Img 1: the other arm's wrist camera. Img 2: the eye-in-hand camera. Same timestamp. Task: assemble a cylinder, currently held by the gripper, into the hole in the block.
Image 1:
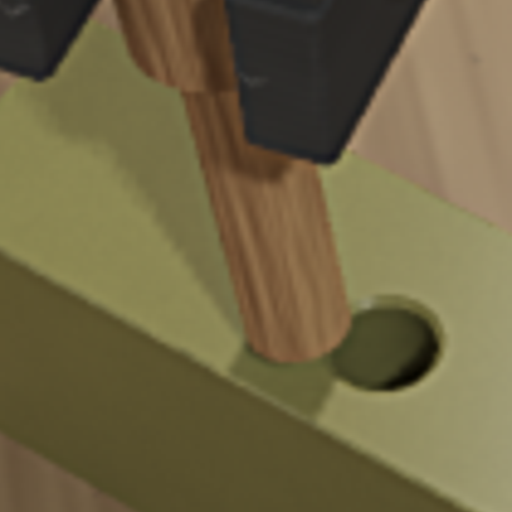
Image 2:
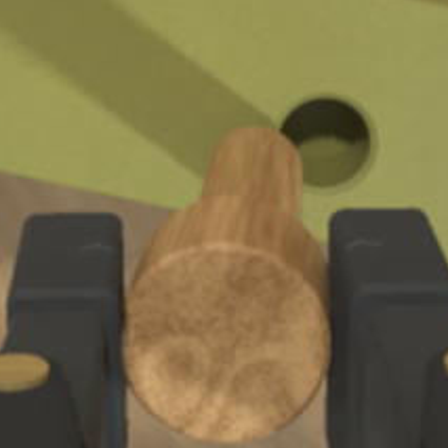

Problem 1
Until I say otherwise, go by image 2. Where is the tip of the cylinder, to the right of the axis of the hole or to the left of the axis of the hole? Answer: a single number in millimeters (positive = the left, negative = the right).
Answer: 7.8
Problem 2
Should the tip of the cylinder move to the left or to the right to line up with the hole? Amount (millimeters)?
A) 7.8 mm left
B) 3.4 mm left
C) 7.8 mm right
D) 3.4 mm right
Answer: C
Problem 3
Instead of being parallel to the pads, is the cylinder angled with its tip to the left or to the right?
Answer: right
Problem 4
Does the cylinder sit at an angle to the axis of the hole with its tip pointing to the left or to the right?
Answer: right
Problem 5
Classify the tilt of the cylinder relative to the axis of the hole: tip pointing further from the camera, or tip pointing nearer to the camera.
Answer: further
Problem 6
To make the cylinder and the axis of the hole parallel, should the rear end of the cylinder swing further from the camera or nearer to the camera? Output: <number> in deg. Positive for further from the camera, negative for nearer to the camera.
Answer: 2.4
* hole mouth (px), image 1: (383, 343)
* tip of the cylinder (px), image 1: (297, 321)
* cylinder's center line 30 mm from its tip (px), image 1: (243, 99)
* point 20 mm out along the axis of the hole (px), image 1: (365, 211)
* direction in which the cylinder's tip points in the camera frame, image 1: [0.10, 0.63, 0.77]
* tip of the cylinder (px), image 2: (255, 171)
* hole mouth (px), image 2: (324, 145)
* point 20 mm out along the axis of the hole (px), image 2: (337, 201)
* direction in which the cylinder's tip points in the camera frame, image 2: [0.10, -0.27, 0.96]
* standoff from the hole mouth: 2.8 mm
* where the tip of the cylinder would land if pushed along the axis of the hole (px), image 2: (254, 163)
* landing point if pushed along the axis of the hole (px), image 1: (300, 339)
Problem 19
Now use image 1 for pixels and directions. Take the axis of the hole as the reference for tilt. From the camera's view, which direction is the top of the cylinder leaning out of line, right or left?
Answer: Left
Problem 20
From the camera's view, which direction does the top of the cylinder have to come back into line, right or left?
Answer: Right
